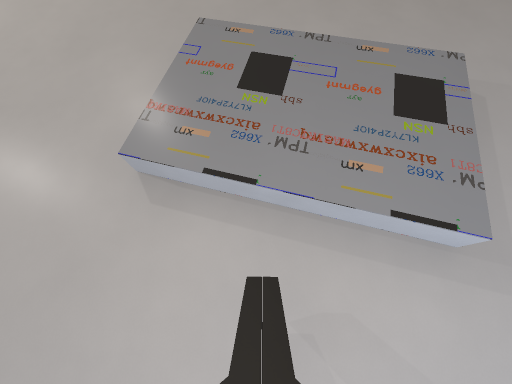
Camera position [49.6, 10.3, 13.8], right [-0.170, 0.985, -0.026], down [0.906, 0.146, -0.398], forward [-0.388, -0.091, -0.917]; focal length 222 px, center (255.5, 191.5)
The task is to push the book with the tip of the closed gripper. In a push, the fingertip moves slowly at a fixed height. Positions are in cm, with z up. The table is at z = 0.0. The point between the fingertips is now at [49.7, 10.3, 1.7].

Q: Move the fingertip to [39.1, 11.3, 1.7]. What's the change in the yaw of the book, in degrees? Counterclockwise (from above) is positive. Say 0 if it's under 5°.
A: 0
